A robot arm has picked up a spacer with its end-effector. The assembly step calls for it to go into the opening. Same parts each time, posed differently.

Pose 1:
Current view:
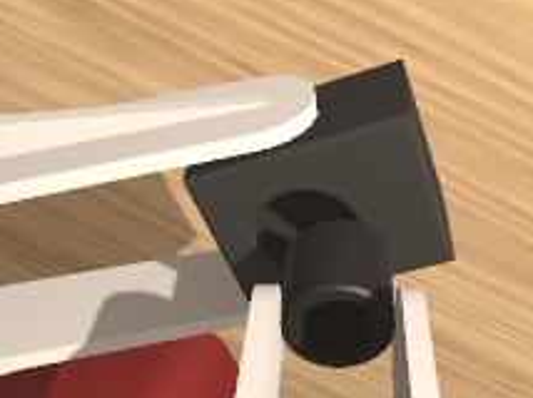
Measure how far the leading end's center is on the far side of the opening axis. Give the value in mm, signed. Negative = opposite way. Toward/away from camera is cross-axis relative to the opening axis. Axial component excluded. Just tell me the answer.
-0.4
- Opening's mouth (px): (305, 237)
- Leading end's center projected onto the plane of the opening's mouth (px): (339, 236)
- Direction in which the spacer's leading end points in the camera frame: [0.02, -0.64, 0.77]

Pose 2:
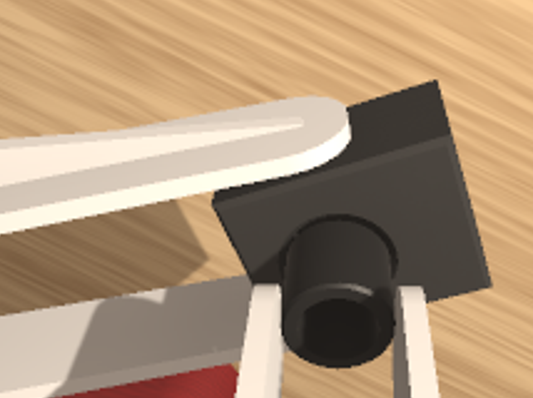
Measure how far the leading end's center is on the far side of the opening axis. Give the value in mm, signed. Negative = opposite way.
-0.1
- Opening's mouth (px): (338, 263)
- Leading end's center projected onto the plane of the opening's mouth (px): (338, 263)
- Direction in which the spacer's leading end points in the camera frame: [0.01, -0.61, 0.80]

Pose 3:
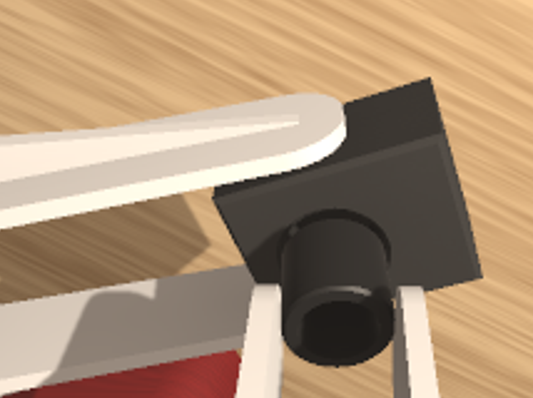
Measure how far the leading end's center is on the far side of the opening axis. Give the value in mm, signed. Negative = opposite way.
-3.1
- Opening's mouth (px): (333, 255)
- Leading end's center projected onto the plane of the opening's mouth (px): (333, 242)
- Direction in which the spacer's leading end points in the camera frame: [-0.04, -0.64, 0.76]

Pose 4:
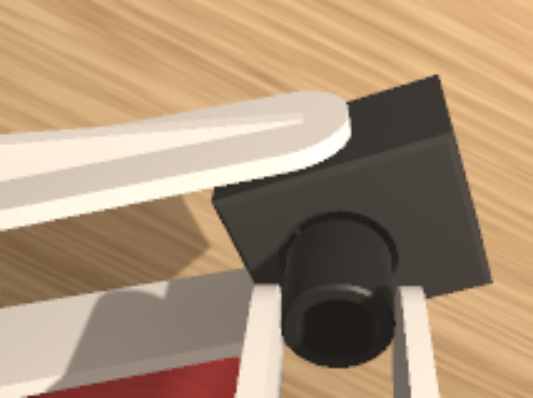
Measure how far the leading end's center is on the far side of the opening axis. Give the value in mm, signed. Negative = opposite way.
+0.1
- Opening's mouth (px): (337, 260)
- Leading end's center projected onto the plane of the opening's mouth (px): (338, 260)
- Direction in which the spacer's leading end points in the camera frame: [0.02, -0.62, 0.78]

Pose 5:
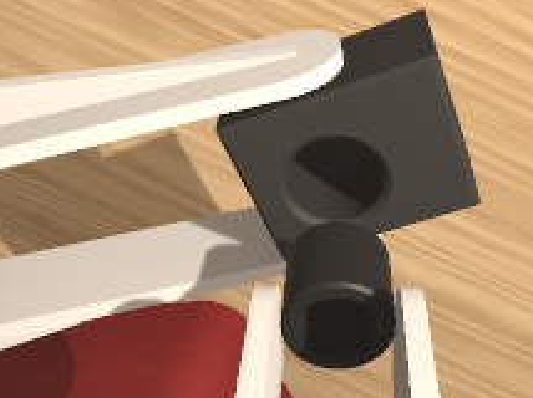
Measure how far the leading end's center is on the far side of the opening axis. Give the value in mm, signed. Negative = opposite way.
+5.9
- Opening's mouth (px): (334, 184)
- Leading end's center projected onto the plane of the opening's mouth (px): (338, 209)
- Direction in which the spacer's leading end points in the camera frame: [0.01, -0.59, 0.81]

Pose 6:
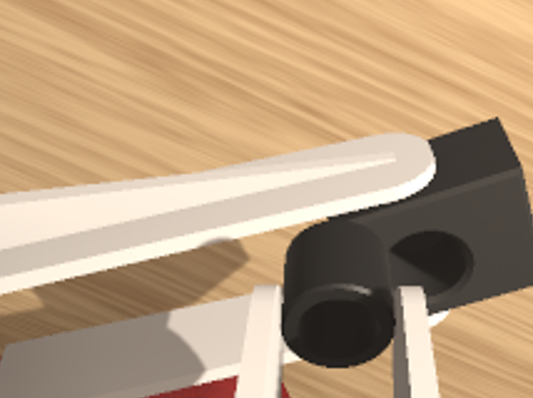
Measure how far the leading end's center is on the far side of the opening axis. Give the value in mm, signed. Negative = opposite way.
-25.6
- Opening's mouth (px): (425, 269)
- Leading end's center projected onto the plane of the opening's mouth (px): (329, 188)
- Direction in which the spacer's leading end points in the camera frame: [0.00, -0.62, 0.79]
